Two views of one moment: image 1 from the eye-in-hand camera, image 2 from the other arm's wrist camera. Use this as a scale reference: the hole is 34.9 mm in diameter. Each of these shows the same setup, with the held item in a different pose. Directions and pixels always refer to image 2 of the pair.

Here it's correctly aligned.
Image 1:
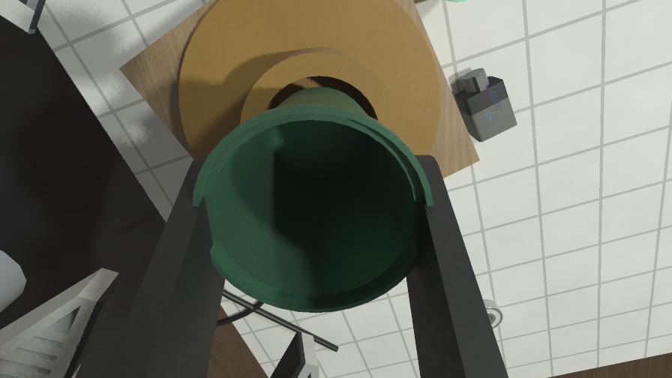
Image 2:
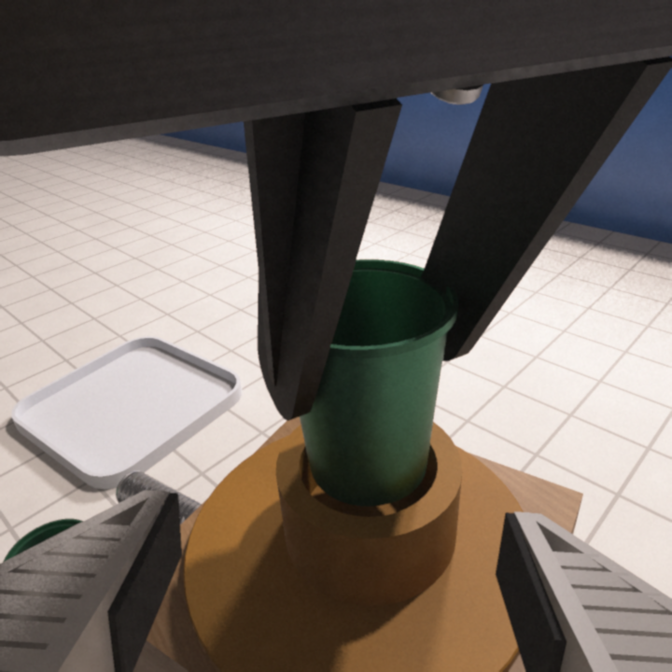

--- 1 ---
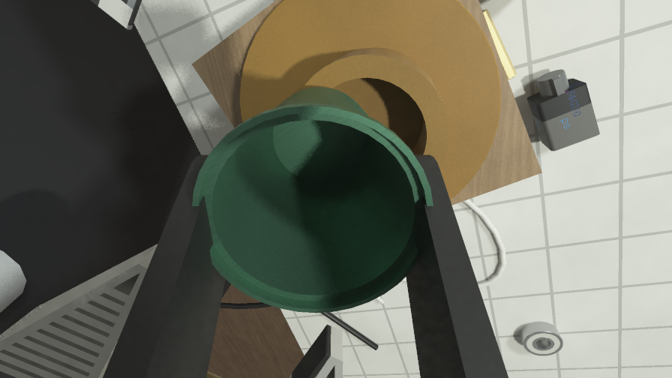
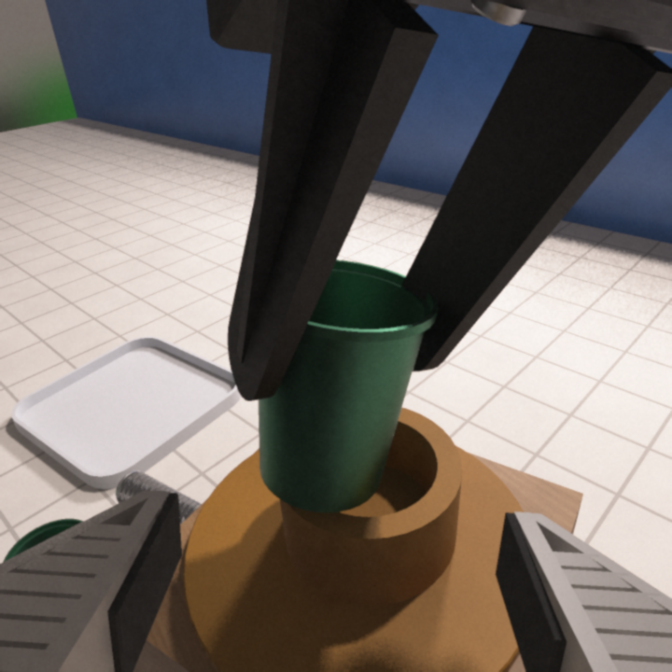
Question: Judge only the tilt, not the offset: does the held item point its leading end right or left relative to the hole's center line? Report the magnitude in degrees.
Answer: 10° left

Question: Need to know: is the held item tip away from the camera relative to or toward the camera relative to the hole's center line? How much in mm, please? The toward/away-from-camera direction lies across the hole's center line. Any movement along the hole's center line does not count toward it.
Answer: 5.1 mm toward

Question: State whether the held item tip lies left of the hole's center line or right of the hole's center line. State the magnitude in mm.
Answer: 11.8 mm left

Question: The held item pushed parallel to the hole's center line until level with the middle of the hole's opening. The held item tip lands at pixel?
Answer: (321, 478)
